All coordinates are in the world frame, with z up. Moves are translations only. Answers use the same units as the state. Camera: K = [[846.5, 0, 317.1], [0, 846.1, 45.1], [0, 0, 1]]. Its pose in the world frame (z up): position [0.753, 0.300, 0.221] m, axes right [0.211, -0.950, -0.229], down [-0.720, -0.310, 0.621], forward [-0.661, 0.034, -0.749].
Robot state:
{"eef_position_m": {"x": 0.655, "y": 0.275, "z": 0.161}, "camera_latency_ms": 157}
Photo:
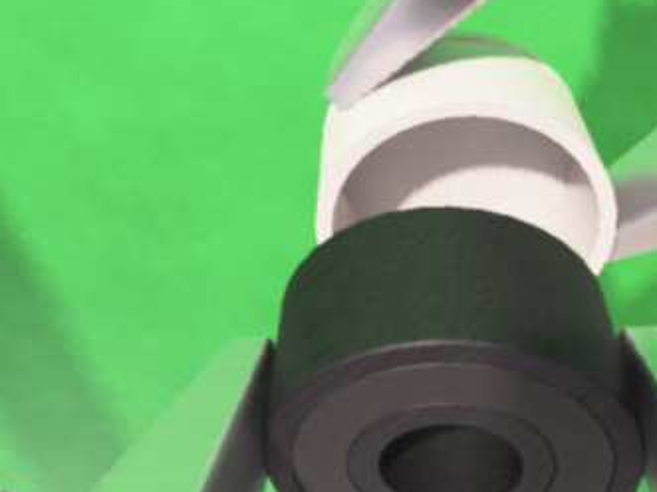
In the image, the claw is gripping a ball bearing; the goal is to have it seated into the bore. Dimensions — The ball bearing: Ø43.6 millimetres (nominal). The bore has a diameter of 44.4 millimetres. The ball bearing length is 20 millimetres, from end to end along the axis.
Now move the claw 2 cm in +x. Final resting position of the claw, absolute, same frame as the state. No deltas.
{"x": 0.675, "y": 0.275, "z": 0.161}
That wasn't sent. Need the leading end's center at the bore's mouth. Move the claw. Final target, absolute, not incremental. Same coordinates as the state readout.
{"x": 0.644, "y": 0.271, "z": 0.135}
